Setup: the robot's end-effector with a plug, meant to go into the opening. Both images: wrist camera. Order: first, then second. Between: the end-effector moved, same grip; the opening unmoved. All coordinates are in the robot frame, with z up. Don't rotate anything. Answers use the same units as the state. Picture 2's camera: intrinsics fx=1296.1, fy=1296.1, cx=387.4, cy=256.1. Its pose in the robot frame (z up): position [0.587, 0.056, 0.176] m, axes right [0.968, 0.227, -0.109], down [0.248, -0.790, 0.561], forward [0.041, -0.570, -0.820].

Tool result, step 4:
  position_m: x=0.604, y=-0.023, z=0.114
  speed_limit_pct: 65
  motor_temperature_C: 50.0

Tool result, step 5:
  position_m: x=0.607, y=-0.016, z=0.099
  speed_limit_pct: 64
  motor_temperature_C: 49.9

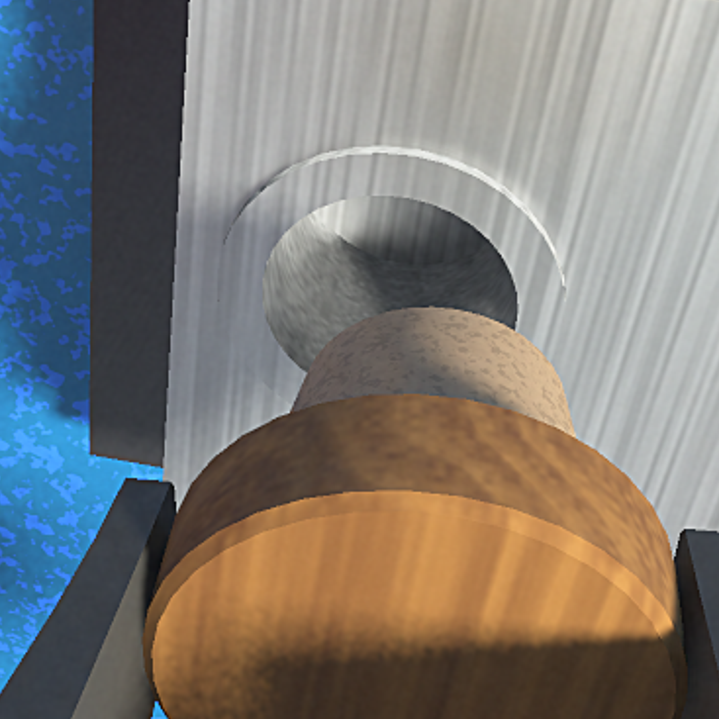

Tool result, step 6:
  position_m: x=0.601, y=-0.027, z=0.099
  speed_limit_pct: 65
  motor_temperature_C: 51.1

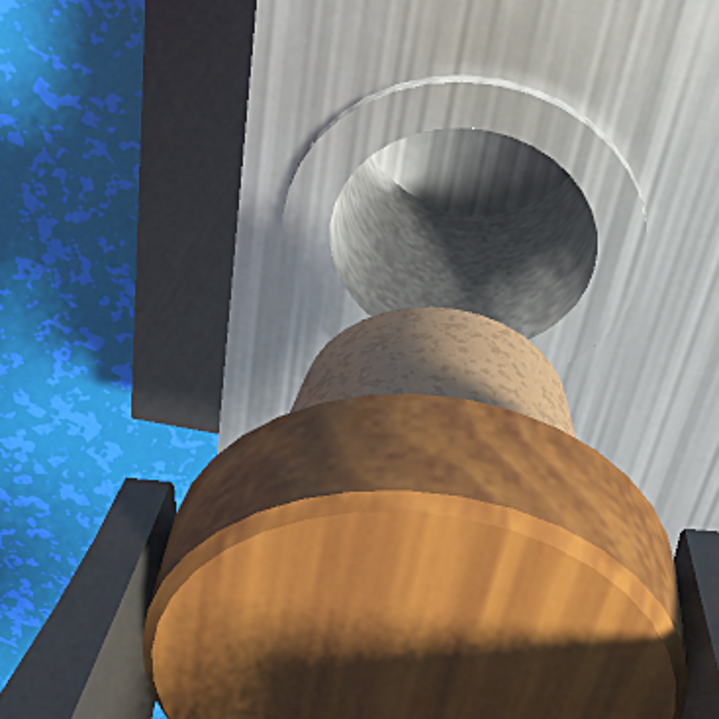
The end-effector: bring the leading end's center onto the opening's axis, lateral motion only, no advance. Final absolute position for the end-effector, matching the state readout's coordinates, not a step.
x=0.602, y=-0.027, z=0.099

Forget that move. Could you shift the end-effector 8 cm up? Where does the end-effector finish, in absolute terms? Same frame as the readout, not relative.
x=0.601, y=-0.027, z=0.179
